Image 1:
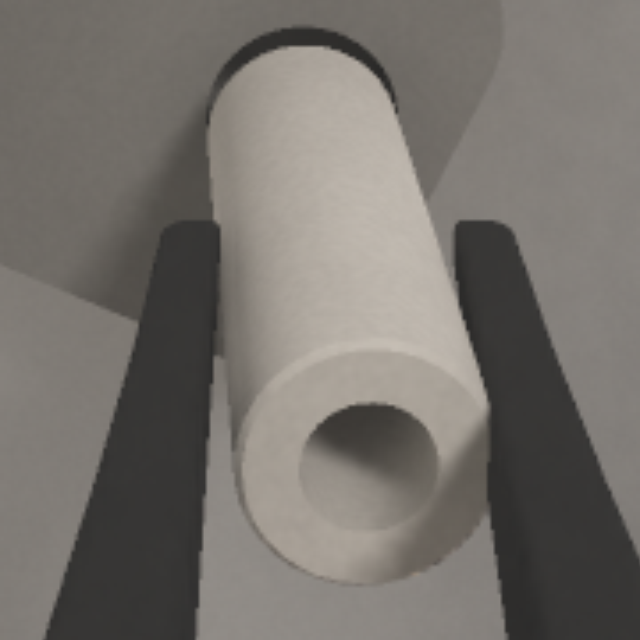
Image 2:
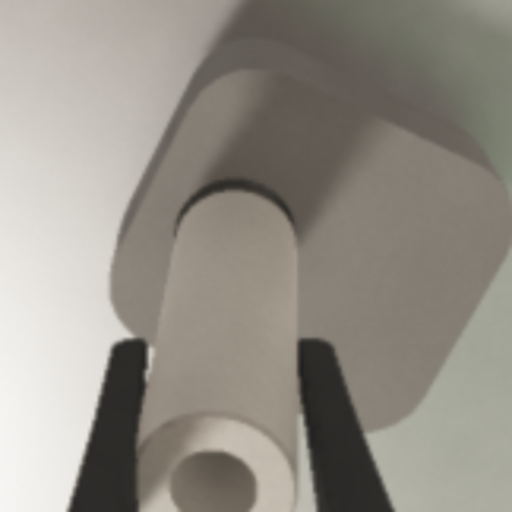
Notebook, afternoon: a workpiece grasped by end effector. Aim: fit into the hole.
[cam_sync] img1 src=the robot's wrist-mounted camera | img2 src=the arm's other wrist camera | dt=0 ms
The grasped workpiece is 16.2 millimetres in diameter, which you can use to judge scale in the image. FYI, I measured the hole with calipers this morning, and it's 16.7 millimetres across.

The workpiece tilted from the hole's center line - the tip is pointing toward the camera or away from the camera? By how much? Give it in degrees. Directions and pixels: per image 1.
1° away
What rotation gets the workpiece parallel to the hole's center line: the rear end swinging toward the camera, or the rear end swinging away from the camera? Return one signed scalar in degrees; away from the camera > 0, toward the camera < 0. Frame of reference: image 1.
1
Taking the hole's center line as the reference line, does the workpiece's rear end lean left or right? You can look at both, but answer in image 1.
right
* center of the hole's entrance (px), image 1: (301, 117)
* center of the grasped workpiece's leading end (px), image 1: (302, 136)
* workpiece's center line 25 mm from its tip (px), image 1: (327, 260)
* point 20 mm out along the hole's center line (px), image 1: (310, 216)
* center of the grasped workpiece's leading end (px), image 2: (235, 247)
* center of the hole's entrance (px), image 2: (235, 235)
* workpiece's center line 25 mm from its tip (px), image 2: (227, 338)
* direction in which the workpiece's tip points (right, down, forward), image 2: [0.07, -0.27, 0.96]
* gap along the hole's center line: 4.0 mm
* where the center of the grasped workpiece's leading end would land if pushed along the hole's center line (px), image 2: (235, 235)
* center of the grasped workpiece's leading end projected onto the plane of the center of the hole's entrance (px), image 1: (301, 118)
